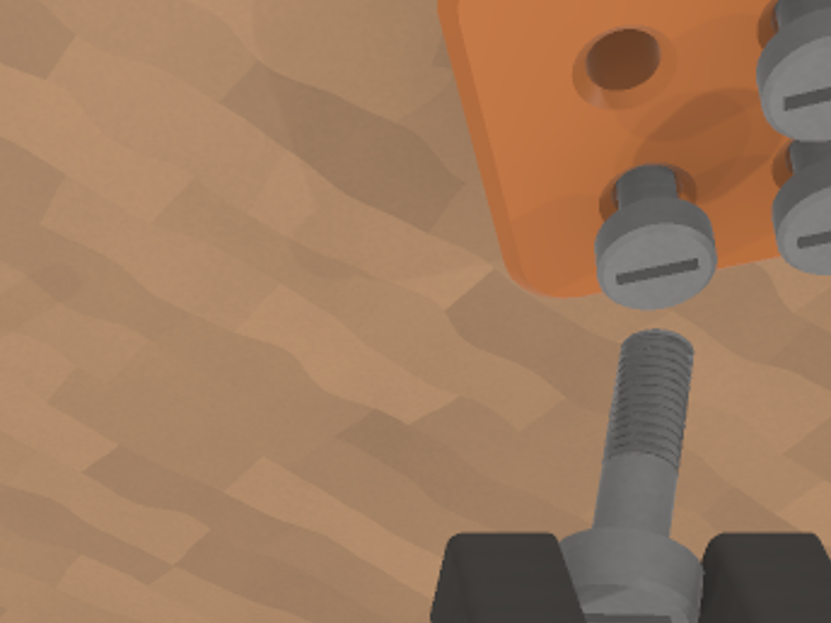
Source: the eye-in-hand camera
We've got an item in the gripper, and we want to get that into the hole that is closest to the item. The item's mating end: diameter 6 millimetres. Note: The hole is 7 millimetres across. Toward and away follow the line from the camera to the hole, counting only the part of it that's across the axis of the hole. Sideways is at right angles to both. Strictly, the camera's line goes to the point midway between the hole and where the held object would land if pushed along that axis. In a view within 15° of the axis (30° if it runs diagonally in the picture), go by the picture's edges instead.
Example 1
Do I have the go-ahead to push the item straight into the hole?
No. Swing the item's tail end 11° to the right and 6° nearer to the camera, pivoting on its leading end. Then slide it straight in.
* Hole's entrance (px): [624, 68]
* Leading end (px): [657, 349]
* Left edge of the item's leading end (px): [620, 350]
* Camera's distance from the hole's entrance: 17.8 cm
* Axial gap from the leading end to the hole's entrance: 38.8 mm
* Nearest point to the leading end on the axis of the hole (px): [659, 345]
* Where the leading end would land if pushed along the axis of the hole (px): [622, 72]
